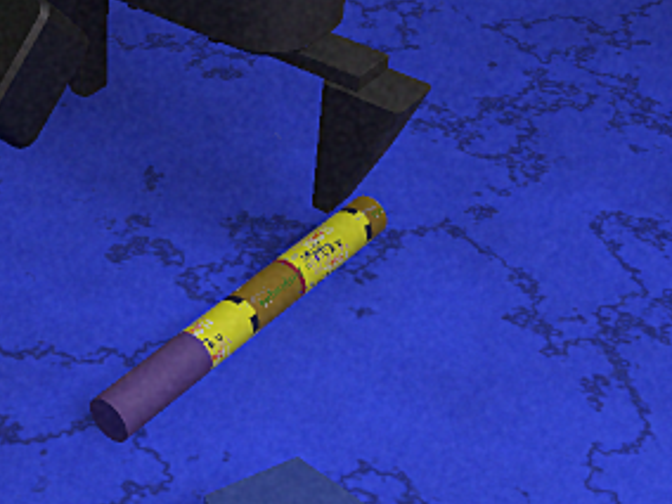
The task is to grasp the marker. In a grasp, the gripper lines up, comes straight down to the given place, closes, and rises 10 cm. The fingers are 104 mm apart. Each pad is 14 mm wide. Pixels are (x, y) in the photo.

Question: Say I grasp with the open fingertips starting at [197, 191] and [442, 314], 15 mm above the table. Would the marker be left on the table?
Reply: Yes.
